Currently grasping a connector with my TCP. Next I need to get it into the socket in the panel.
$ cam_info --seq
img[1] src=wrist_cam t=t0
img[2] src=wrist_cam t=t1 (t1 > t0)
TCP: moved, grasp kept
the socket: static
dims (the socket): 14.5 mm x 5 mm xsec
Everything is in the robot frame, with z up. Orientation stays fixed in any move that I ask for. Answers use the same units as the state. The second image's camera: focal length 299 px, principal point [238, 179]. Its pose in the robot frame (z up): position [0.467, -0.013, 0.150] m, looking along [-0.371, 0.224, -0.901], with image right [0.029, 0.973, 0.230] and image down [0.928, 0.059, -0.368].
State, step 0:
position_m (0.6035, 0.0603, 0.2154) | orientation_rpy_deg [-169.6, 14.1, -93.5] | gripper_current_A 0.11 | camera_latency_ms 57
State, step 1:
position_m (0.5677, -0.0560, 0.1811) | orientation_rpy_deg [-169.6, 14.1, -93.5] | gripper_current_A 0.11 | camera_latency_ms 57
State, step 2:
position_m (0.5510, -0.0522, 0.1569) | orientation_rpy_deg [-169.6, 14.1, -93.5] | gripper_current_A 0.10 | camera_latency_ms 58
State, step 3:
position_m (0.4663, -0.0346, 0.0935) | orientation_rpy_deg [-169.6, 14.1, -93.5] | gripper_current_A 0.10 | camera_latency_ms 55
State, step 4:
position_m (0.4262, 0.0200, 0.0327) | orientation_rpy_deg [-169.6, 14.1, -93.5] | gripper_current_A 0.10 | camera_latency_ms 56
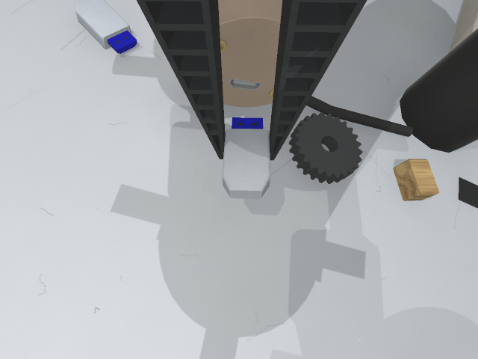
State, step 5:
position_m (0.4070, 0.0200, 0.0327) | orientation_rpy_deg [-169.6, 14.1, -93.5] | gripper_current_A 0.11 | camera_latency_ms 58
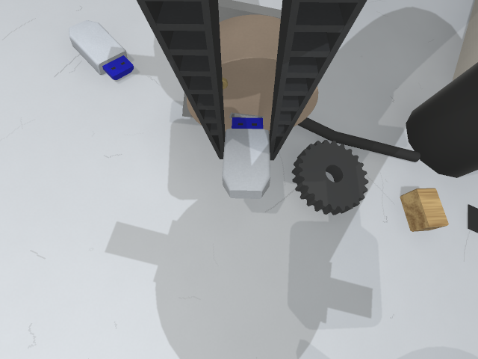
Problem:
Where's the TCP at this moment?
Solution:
(0.4070, 0.0200, 0.0327)

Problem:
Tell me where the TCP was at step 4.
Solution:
(0.4262, 0.0200, 0.0327)

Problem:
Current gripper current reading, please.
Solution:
0.11 A
